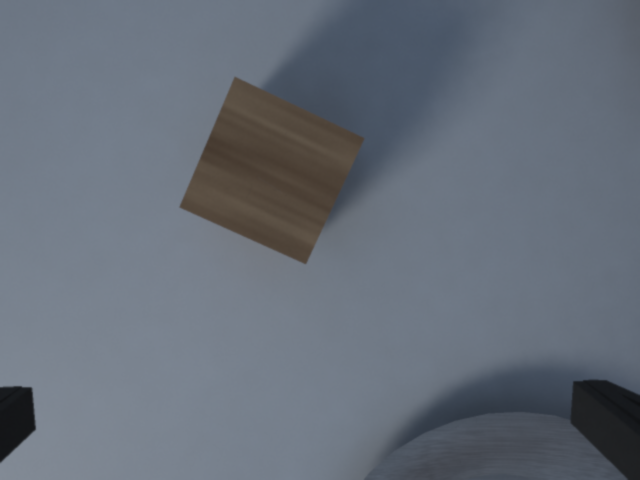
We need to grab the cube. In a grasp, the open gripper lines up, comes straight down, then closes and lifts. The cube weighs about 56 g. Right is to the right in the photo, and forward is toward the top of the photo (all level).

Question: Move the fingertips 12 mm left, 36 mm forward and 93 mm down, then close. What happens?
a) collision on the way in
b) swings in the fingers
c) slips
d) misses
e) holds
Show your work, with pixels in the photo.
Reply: Open fingertips: (130, 200) and (419, 199)
Their height above the table: 21 mm
Way in: clear.
The fingers overlap it by 24 mm from their tips.
Width at the pads: 51 mm
Once gripped, the pads press on it about 10° from head-on.
Weight: about 56 g
Center of mass: (276, 172), 13 mm horizontally from the middle of where it's gripped
The pads can hold that.
Answer: e
